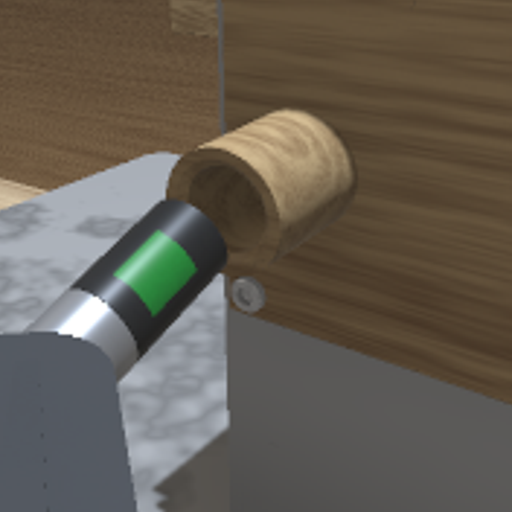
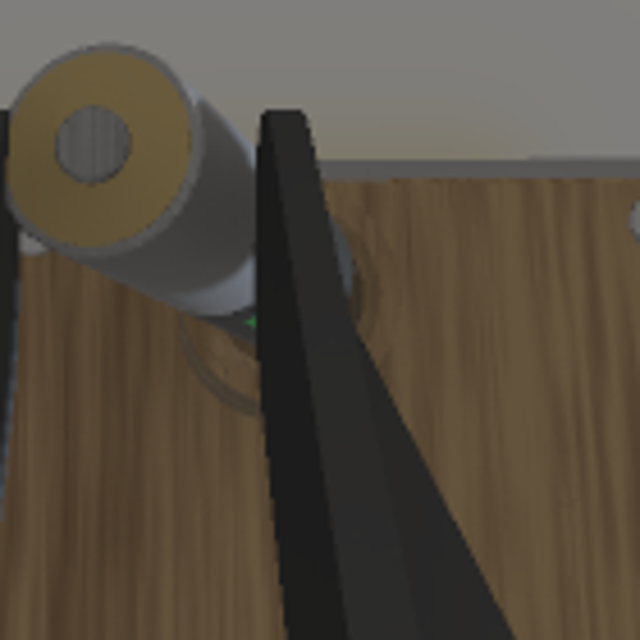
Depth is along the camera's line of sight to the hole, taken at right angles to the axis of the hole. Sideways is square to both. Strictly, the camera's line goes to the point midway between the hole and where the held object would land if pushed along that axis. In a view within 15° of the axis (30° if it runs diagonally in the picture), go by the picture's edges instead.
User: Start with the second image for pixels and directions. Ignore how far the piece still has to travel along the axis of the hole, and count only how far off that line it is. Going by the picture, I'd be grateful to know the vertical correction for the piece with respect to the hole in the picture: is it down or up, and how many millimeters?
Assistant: Down, 1 mm
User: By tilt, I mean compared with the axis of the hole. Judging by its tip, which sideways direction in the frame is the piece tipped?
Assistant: Right
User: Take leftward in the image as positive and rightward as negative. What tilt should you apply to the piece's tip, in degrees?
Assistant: 17°
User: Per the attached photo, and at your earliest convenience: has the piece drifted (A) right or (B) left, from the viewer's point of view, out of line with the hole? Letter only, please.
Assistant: B
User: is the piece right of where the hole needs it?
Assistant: no
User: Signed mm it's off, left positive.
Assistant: 1 mm
